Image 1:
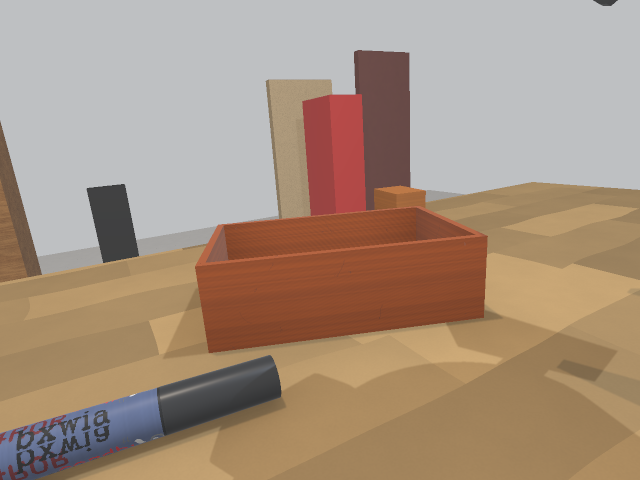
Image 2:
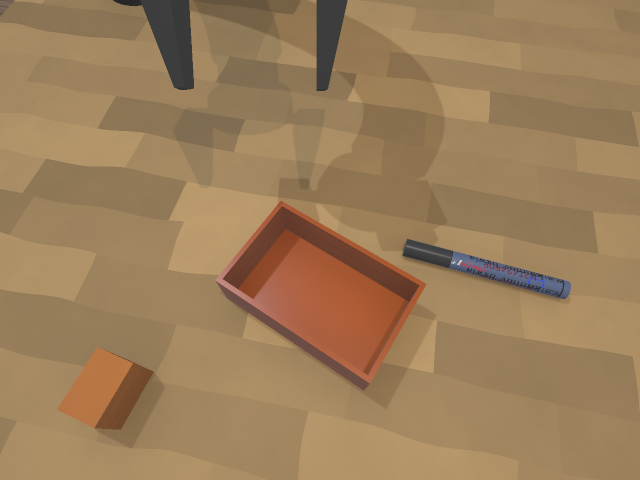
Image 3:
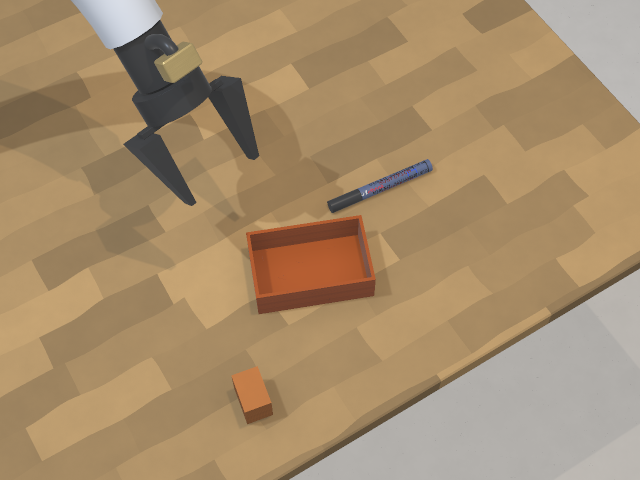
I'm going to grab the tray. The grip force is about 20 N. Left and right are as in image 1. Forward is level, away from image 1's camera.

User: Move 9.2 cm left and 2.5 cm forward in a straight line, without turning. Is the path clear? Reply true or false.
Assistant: true
